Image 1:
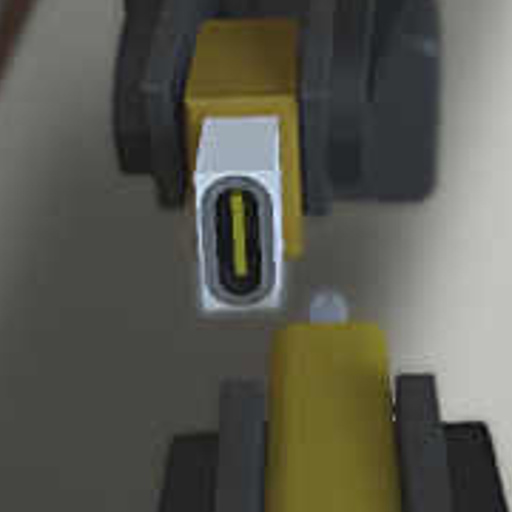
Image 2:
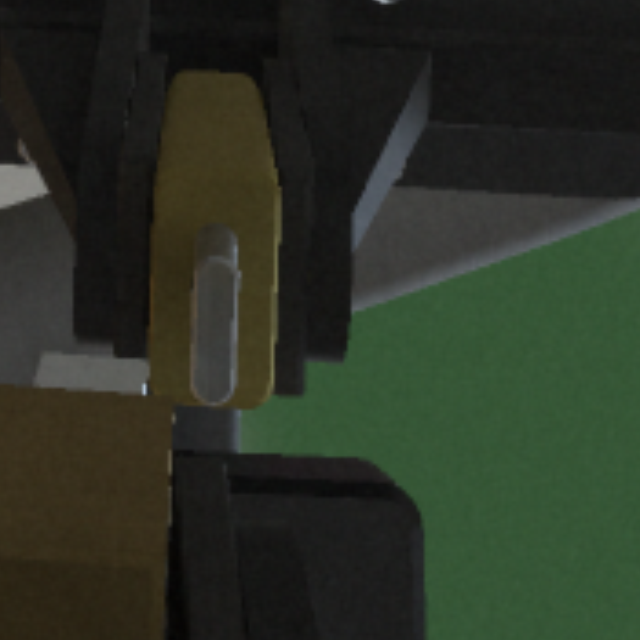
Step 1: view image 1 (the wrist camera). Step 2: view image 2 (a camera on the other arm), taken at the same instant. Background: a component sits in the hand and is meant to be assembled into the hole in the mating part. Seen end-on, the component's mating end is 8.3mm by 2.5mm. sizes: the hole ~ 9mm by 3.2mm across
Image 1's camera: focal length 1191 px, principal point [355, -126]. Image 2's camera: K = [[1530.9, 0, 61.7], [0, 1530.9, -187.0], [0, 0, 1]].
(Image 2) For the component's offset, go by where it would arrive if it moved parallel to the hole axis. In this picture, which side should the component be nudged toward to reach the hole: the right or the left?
It should be nudged toward the left.

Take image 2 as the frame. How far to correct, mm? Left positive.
6.0 mm

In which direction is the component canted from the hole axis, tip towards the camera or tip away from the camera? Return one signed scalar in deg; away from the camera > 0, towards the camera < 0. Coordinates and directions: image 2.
0

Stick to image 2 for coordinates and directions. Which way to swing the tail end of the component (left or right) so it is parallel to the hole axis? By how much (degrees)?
0 degrees

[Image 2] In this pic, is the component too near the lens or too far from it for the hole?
Too near

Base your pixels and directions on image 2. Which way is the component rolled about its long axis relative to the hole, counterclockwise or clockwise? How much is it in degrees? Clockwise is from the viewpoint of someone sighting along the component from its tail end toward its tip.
0 degrees

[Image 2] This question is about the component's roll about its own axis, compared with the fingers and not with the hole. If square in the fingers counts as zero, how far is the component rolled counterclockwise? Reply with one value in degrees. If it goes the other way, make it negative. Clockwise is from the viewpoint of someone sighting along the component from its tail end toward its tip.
0
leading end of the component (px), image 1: [328, 339]
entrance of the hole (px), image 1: [238, 242]
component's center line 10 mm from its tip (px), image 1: [331, 442]
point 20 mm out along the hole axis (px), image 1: [218, 448]
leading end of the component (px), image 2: [214, 332]
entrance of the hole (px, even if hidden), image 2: [91, 462]
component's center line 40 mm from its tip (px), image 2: [211, 158]
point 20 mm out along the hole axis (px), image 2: [113, 331]
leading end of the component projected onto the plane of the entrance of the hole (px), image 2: [214, 349]
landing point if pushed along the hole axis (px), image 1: [328, 315]

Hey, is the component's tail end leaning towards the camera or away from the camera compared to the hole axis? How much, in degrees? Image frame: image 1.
0 degrees
